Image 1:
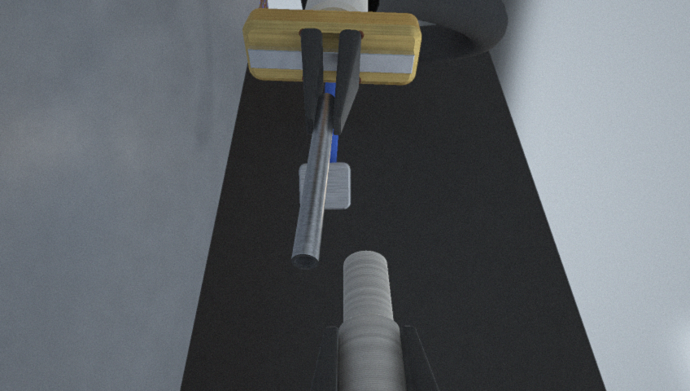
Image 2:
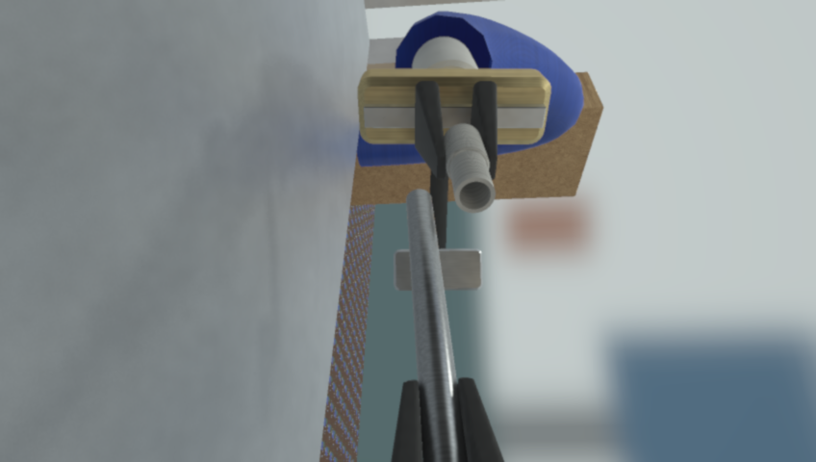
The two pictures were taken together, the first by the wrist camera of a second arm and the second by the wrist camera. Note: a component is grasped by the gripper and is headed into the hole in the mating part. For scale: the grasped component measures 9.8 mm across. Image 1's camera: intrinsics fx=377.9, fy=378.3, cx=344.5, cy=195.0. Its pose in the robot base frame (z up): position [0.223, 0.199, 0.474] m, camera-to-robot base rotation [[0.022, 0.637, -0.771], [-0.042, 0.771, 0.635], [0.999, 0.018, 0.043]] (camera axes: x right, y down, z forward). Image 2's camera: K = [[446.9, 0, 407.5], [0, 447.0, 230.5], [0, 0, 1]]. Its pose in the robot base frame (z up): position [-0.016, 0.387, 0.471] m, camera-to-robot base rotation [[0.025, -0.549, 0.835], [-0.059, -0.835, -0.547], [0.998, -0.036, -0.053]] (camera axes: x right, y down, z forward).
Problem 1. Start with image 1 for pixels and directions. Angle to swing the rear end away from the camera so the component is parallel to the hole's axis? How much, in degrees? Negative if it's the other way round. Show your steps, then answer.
Tip at (304, 262)
50 mm back along its center line: (317, 167)
If it were straight, that would be at (313, 177)
The difference has a component of 10.9 px closer to the camera
At about 1.79 px/mm, that's 10.9 / 1.79 = 6.1 mm
Its rear end leans asin(6.1 / 50) = 7° that way, so its tip points farther from the camera
Answer: 7

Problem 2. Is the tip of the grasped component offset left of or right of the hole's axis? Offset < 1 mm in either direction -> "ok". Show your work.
Tip at (304, 262), hole at (365, 265)
Gap along the axis ≈ 0.7 mm
Pushed straight in, it lands at (304, 263)
Its miss has a component of 60.6 px left
Scale that way ≈ 2.82 px/mm
Offset = 60.6 / 2.82 = 21.5 mm
Answer: left

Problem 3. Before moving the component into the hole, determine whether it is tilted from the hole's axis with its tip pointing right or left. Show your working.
Tip at (304, 262)
50 mm back along its center line: (317, 167)
If it were straight, that would be at (313, 177)
The difference has a component of 4.4 px right
At about 2.21 px/mm, that's 4.4 / 2.21 = 2.0 mm
Its rear end leans asin(2.0 / 50) = 2° that way, so its tip points left
Answer: left

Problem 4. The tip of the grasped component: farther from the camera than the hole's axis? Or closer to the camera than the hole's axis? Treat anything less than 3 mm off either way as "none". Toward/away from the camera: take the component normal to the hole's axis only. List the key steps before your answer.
Image 1: tip at (304, 262), hole at (365, 265)
Image 2: tip at (418, 199), hole at (475, 195)
Let g be the gap along the axis, d the offset away from image 1's camera, and s the offset to the right in image 1
s ≈ -21.5 mm
In image 1 it looks 2.2 mm out along the axis: 0.77 g - 0.64 d - 0.07 s = 2.2
In image 2 it looks -3.9 mm out along the axis: 0.5 g - 0.84 d + 0.21 s = -3.9
Solving: g = 0.6 mm, d = -0.4 mm
Answer: none
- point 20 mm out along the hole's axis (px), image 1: (363, 226)
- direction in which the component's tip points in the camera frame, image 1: [-0.04, 0.72, -0.69]
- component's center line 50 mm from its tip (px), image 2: (428, 299)
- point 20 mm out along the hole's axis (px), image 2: (482, 223)
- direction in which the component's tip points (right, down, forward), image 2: [-0.04, -0.64, 0.76]
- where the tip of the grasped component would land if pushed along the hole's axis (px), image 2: (418, 198)
